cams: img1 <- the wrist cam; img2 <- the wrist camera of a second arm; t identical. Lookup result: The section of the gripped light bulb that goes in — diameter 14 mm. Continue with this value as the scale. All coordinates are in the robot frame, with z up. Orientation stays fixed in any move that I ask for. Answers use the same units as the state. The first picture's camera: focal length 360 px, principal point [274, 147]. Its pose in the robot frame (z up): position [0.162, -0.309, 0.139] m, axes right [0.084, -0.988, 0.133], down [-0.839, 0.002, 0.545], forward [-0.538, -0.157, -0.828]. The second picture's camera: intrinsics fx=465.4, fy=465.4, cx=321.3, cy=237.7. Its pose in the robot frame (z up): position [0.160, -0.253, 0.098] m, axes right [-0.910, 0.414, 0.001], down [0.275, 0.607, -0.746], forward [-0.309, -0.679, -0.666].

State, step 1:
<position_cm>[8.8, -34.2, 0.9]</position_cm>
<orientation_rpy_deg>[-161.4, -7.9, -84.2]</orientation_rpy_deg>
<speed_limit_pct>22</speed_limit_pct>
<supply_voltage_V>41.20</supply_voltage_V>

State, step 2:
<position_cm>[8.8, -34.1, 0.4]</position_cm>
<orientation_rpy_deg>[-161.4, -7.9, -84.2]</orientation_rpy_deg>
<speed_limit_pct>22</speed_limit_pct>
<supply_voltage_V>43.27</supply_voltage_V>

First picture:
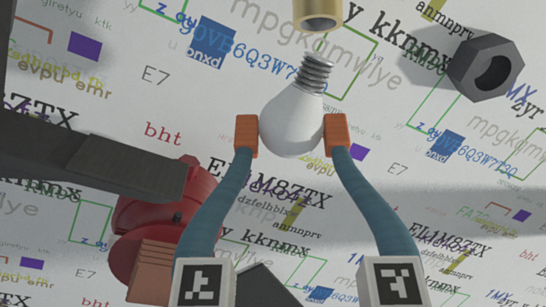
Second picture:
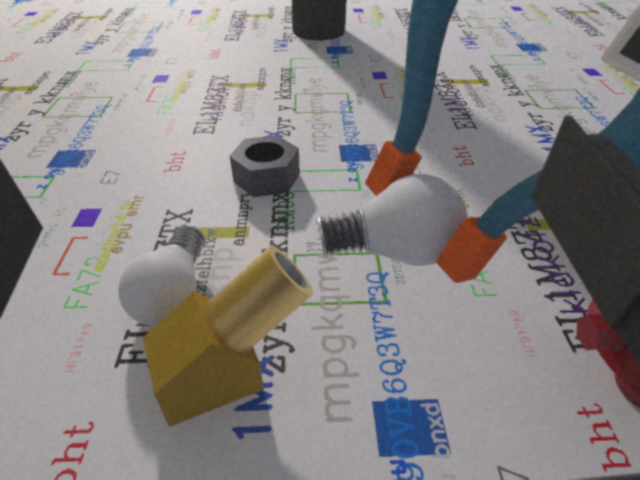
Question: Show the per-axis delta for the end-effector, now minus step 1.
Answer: [0.0, 0.1, -0.5]
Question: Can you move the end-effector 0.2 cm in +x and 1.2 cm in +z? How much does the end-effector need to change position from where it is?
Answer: [0.2, 0.0, 1.2]
